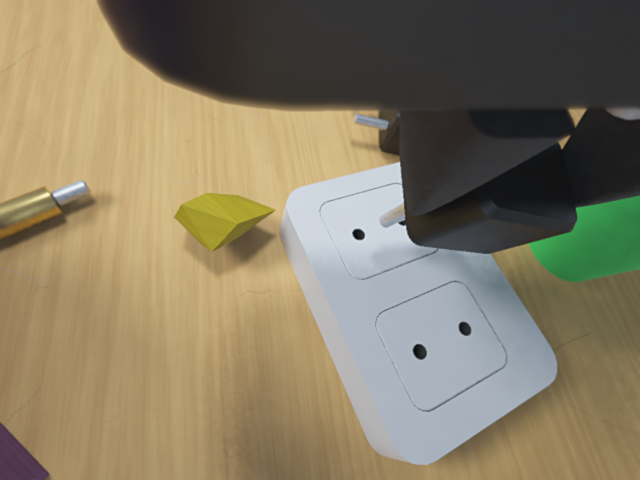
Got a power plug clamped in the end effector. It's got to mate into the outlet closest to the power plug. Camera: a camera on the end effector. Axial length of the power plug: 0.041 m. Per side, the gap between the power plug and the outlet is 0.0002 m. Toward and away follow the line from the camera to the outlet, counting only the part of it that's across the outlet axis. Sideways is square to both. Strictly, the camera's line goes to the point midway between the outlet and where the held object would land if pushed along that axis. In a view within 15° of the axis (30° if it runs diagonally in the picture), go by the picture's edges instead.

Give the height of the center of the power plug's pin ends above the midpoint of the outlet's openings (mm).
13.7 mm
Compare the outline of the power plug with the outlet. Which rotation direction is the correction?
Counterclockwise
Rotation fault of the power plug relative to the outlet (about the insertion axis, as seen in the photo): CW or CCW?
CW
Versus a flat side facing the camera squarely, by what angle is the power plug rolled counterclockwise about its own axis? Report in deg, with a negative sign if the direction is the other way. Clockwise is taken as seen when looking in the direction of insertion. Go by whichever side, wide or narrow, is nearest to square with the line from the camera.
-26
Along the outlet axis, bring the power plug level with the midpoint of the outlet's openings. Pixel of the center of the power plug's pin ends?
(391, 243)
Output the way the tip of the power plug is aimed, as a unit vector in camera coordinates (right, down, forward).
[-0.43, 0.26, 0.86]
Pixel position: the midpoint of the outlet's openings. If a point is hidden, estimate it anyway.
(381, 227)
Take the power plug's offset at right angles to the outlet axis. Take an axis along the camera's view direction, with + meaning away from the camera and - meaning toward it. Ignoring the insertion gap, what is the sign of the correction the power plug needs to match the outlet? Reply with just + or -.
+
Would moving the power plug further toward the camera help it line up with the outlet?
No
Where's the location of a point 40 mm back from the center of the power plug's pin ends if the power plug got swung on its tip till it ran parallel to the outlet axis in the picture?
(489, 139)
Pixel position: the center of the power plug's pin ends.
(408, 225)
